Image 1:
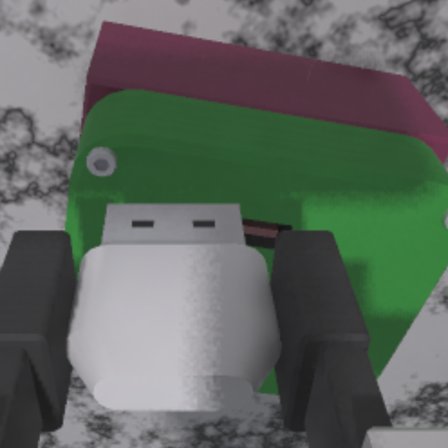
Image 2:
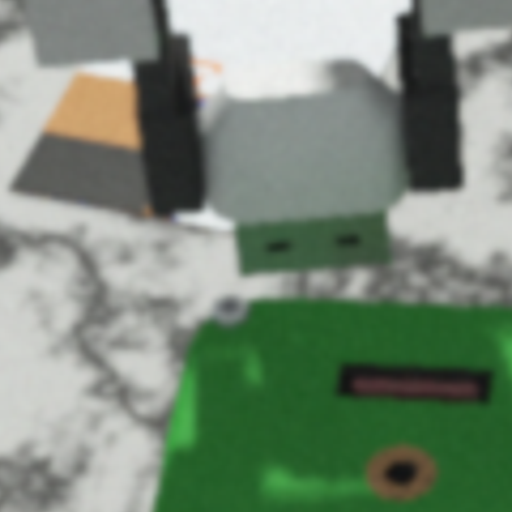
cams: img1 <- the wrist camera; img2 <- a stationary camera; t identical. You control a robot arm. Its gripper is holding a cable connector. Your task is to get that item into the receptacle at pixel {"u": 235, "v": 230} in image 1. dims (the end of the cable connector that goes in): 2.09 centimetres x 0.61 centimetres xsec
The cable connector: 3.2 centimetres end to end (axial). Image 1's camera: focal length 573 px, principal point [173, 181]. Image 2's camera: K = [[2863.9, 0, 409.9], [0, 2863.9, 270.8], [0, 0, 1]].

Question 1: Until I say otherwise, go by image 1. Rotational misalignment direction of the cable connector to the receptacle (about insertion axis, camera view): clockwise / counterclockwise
counterclockwise

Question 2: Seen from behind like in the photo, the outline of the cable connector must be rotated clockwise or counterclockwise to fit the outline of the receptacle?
clockwise

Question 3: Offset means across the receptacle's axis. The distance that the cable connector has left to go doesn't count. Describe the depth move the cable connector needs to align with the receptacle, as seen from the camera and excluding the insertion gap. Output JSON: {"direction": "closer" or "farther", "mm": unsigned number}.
{"direction": "farther", "mm": 14.3}

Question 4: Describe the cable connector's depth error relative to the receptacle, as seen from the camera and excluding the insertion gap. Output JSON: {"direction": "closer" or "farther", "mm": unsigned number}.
{"direction": "closer", "mm": 14.3}

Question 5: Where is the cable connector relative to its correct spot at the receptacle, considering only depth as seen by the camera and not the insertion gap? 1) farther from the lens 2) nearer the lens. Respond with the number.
2

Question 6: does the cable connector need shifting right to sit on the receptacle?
yes
